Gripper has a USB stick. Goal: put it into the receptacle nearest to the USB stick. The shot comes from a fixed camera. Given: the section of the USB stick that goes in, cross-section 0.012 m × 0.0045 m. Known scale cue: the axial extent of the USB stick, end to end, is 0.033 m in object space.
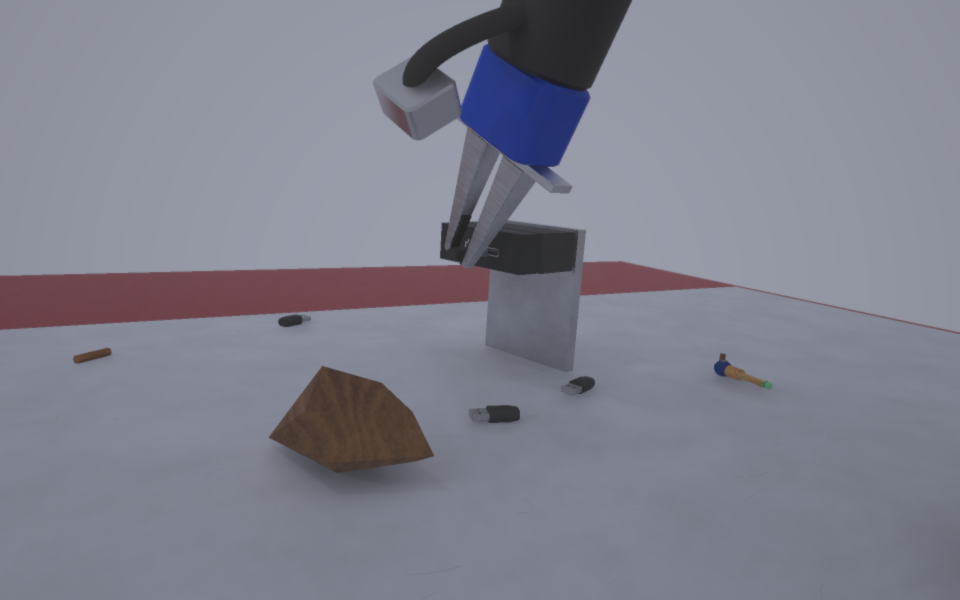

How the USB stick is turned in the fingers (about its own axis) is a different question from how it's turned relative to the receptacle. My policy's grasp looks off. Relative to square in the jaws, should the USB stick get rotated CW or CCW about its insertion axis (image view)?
CW
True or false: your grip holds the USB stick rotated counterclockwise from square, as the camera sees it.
True
